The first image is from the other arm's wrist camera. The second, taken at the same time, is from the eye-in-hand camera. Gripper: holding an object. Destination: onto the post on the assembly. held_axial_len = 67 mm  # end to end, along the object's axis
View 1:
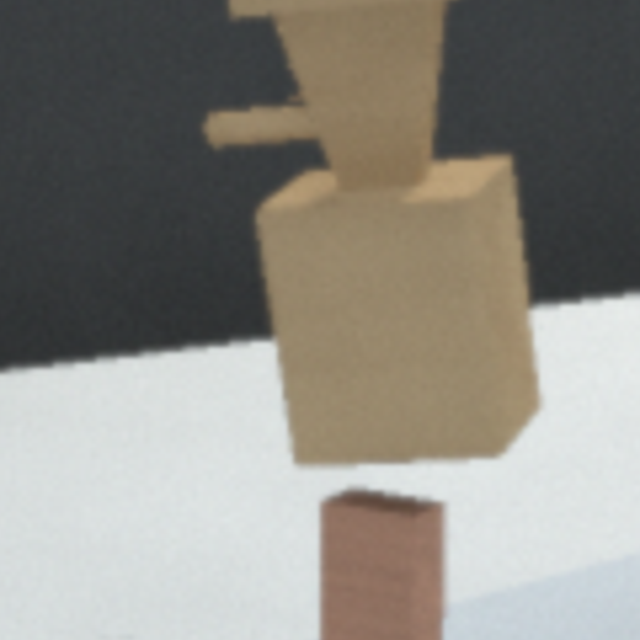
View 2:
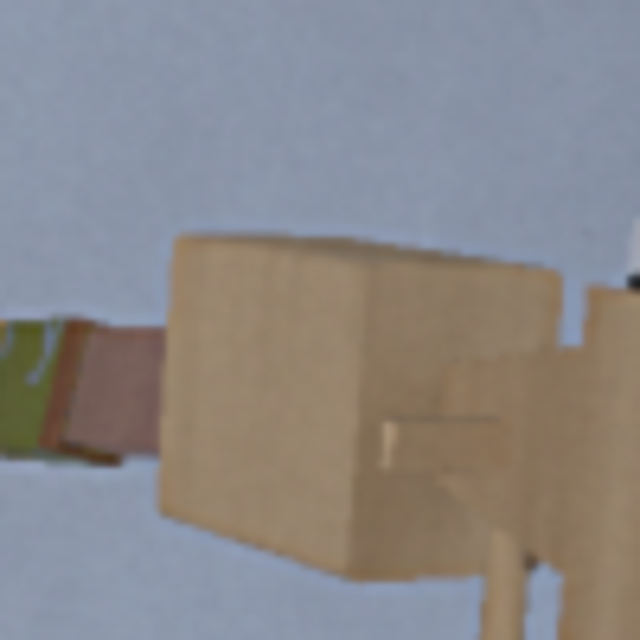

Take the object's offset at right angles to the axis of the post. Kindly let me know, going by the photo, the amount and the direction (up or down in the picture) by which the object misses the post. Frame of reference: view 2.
Up, 1 mm

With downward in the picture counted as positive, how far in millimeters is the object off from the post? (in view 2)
-1 mm

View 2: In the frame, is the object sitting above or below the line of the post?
Above

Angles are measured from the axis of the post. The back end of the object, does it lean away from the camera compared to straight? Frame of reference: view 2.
Yes

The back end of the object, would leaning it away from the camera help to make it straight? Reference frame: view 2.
No

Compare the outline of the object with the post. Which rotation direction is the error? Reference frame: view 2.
Counterclockwise

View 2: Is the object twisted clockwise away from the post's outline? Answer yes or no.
No

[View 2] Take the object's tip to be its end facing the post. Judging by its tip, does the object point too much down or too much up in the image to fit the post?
up

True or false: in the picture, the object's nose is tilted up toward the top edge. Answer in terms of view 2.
True

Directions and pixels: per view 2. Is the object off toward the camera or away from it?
toward
